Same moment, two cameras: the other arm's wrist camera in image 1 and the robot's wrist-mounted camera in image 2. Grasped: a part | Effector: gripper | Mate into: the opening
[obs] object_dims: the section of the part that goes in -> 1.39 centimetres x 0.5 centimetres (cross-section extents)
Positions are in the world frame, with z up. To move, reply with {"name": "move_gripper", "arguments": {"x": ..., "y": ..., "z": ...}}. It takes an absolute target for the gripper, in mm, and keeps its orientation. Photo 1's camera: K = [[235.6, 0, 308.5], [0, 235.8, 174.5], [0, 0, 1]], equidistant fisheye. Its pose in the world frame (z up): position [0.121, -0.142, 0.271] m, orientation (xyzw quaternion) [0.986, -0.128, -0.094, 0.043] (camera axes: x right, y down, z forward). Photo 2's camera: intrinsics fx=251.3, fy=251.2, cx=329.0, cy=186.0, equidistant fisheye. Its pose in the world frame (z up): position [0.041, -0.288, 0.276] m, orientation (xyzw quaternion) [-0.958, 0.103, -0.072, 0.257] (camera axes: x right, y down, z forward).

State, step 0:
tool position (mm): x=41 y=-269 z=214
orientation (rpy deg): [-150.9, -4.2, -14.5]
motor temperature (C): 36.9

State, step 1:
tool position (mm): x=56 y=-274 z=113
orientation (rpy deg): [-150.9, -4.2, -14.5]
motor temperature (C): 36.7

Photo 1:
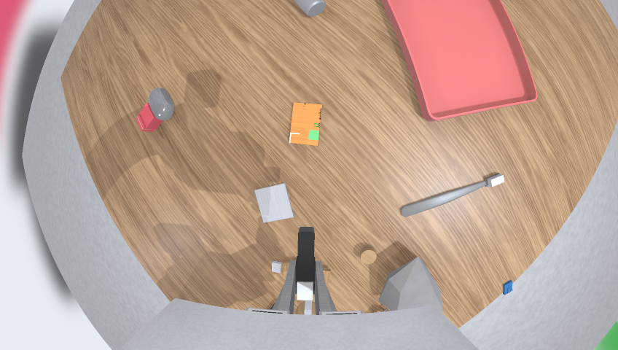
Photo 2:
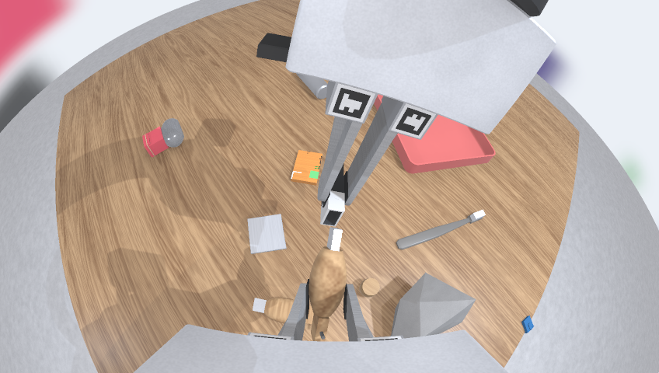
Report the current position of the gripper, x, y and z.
x=56 y=-274 z=113
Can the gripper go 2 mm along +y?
{"name": "move_gripper", "arguments": {"x": 56, "y": -272, "z": 113}}
